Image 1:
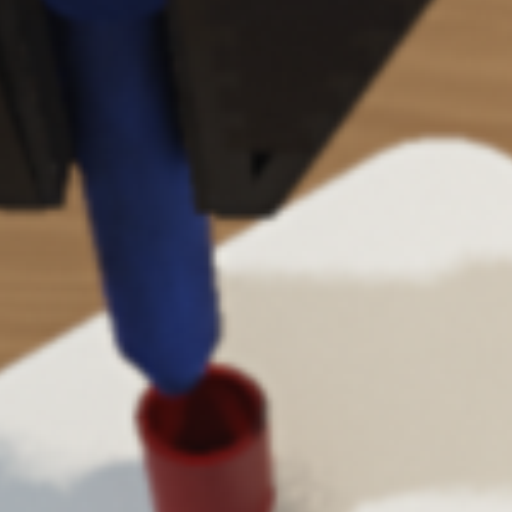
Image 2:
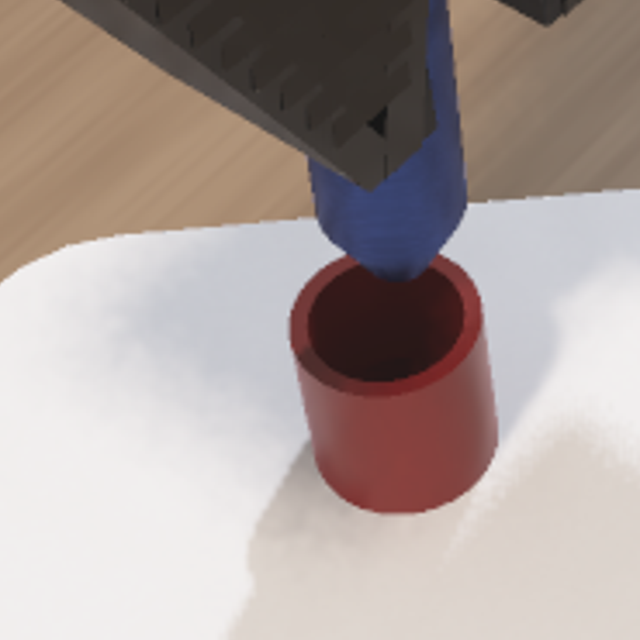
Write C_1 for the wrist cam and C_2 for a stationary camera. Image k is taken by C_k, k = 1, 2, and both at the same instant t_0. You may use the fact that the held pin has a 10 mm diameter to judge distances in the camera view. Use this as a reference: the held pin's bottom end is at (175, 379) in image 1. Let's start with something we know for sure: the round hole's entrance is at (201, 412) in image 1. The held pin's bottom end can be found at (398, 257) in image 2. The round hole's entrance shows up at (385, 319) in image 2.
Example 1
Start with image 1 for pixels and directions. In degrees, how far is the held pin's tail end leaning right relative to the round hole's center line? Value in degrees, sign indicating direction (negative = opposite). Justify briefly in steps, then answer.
Tip at (175, 379)
30 mm back along its center line: (130, 101)
If it were straight, that would be at (129, 108)
The difference has a component of 2.0 px right
At about 13.4 px/mm, that's 2.0 / 13.4 = 0.1 mm
Its tail end leans asin(0.1 / 30) = 0° that way
Answer: 0
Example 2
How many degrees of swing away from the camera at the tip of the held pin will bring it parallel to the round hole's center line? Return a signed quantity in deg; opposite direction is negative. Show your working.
If it were straight, the held pin would be seen about 42° from end-on
It's seen about 44° from end-on
Its tail end leans 44 - 42 = 2° away from the camera, so its tip points toward the camera
Answer: +2
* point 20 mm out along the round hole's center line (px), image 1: (178, 257)
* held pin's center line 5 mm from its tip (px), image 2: (392, 211)
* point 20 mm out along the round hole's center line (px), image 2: (352, 126)
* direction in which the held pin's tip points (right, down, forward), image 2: [-0.02, 0.66, 0.75]
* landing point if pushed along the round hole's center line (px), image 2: (405, 300)
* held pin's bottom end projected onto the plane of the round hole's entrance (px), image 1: (180, 411)
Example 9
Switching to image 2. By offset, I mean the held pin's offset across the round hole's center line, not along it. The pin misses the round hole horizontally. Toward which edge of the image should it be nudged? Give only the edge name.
left
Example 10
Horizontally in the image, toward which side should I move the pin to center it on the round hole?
The left.
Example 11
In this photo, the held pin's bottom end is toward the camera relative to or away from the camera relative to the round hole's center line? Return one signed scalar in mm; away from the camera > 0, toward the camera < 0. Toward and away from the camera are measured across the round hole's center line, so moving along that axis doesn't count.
+1.3
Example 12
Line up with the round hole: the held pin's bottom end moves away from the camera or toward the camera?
toward
